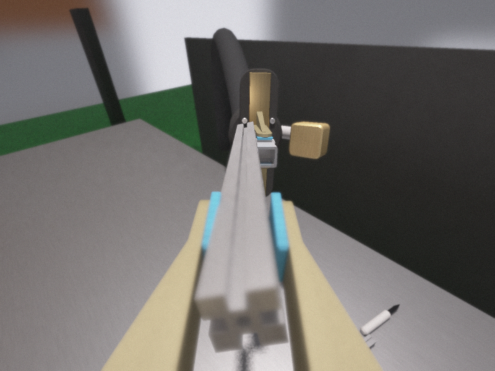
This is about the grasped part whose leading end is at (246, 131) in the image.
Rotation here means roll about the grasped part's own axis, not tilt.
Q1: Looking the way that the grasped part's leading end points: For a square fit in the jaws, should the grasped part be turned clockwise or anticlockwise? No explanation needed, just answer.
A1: clockwise

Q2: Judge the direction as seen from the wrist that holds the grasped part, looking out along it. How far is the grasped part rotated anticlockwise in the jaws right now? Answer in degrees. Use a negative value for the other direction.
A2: 13

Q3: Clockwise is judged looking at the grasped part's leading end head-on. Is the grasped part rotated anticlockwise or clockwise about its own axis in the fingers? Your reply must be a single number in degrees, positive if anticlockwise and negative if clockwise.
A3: -13

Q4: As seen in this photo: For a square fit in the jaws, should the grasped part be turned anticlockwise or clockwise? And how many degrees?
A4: clockwise, 13 degrees
